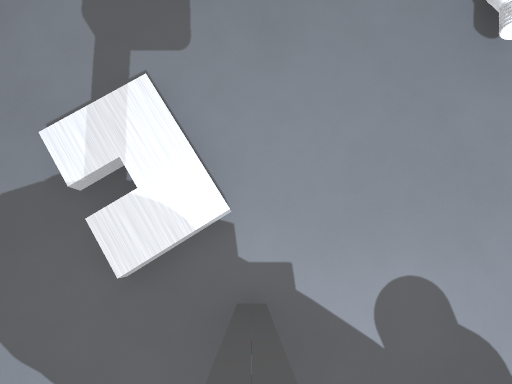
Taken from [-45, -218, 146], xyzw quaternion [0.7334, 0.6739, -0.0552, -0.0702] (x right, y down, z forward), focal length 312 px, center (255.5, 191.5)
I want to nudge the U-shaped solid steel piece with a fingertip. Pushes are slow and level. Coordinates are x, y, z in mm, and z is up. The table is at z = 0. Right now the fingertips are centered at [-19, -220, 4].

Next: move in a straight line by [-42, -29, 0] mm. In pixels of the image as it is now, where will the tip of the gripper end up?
[179, 220]

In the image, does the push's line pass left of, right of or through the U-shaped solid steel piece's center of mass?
Through it

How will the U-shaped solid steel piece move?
It slides along with almost no turn.
